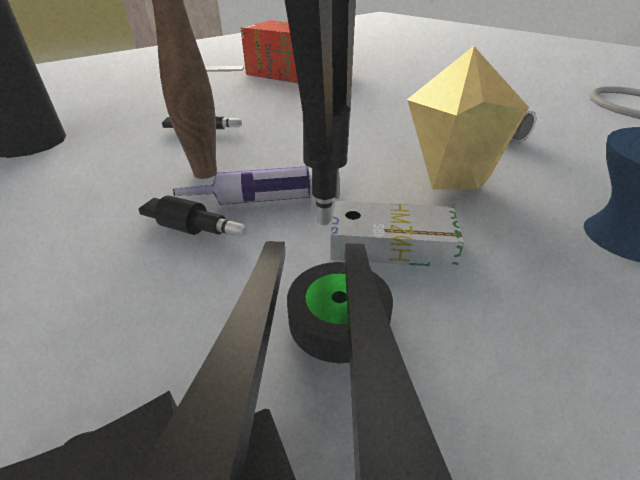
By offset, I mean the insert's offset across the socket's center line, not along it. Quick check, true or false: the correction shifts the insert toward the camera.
False

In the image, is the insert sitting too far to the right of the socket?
No

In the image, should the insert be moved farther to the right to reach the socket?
Yes

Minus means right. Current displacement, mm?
13.1 mm
